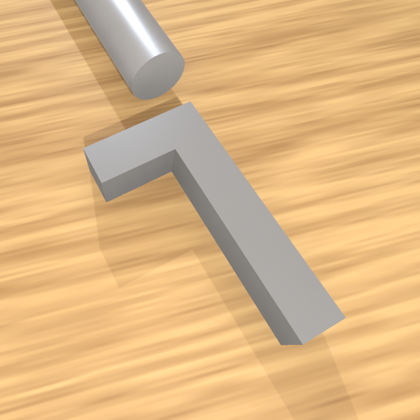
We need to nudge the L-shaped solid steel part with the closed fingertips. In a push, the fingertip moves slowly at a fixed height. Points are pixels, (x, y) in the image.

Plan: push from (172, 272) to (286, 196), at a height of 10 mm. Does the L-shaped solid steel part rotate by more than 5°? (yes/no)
yes
